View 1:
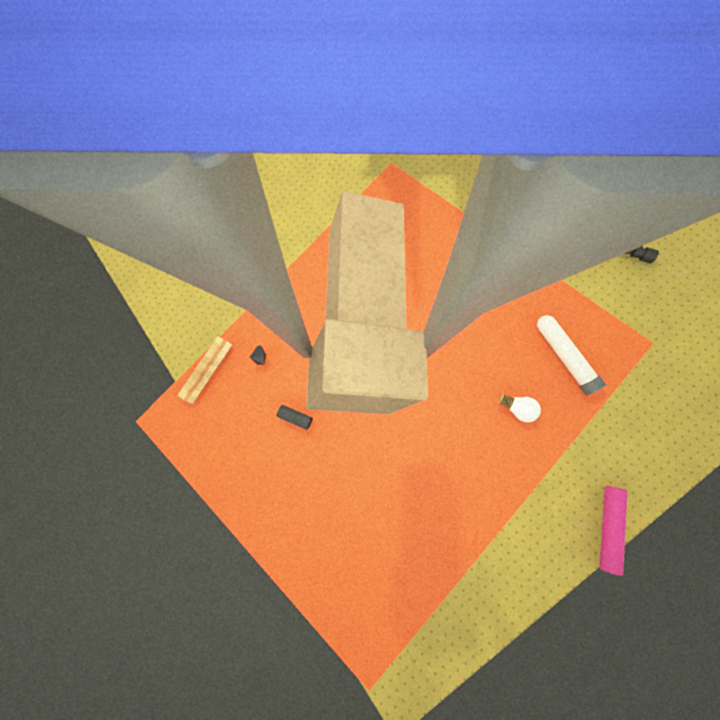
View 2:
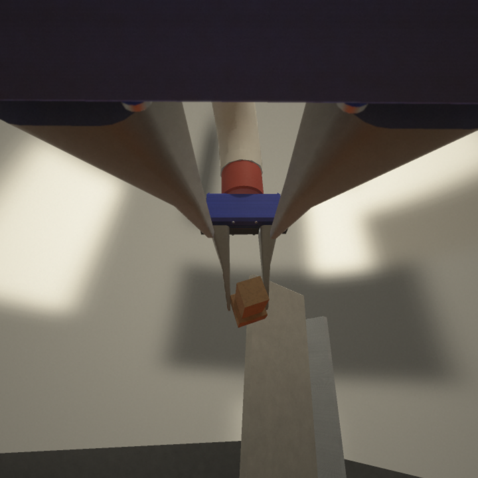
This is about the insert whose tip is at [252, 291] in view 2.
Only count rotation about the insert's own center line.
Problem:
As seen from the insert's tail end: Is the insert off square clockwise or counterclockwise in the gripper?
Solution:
Clockwise
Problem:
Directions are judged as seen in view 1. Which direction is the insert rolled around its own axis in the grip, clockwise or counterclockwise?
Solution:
Clockwise
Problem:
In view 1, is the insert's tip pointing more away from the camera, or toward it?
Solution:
Away
